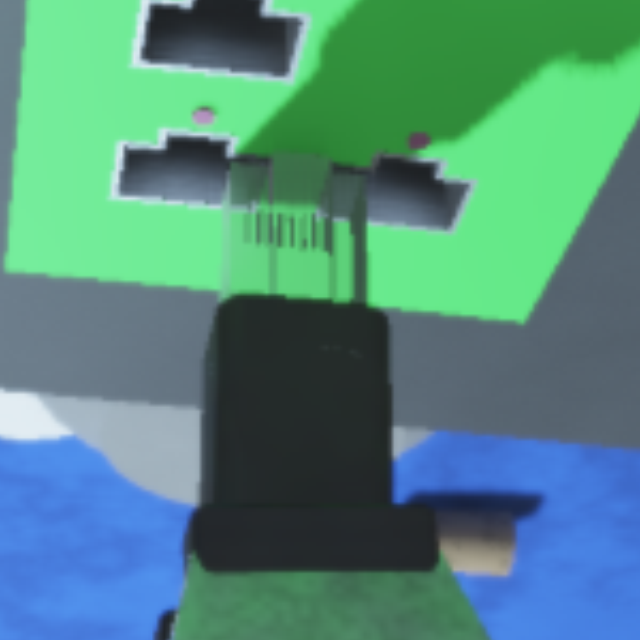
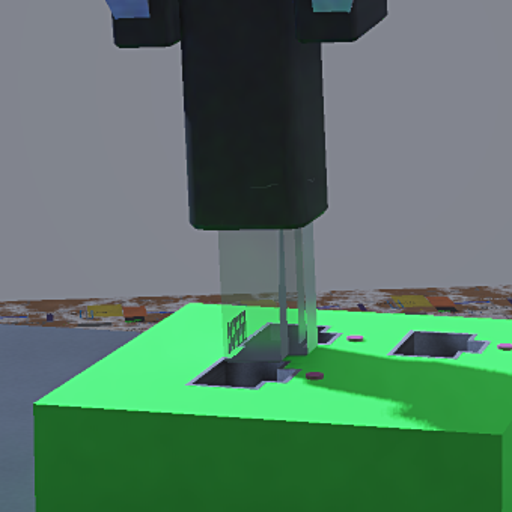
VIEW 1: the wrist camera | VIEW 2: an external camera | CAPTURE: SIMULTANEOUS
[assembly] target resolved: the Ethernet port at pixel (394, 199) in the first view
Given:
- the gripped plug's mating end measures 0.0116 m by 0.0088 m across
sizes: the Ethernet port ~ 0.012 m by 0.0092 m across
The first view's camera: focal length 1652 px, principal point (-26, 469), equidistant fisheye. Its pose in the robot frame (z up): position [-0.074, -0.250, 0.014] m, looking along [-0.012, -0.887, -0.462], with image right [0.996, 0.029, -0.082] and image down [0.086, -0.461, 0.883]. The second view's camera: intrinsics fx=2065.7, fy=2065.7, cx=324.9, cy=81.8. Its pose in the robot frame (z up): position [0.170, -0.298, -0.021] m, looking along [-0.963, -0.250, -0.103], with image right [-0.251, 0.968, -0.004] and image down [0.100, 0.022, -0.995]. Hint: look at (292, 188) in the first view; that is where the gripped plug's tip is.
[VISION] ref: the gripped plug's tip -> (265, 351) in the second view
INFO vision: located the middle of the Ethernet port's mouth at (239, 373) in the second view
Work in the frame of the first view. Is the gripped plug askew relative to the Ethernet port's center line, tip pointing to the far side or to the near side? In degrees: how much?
2° to the near side

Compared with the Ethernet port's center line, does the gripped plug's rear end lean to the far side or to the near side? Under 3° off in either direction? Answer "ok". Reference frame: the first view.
ok

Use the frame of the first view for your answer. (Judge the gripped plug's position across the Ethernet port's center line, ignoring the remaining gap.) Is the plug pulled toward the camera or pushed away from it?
pulled

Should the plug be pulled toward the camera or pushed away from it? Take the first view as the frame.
pushed

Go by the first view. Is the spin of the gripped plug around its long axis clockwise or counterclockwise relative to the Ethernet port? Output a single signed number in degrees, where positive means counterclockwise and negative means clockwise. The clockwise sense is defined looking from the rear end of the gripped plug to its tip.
2

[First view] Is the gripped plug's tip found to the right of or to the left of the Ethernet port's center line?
Left

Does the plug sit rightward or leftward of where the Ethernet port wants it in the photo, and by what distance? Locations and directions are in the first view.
Leftward, 9.0 mm

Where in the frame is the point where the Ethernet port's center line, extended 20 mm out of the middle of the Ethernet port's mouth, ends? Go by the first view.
(407, 394)

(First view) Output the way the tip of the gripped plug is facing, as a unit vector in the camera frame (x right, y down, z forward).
[0.09, -0.90, 0.43]

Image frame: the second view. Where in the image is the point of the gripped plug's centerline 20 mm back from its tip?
(258, 176)

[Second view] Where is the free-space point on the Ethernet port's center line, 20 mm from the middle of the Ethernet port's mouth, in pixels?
(237, 191)

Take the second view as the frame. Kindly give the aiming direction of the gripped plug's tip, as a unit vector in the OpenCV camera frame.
[0.04, 1.00, 0.09]

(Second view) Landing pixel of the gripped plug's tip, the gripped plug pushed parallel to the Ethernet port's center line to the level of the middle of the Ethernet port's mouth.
(265, 353)

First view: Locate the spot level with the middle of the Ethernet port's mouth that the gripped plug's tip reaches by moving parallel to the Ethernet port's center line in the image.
(292, 185)
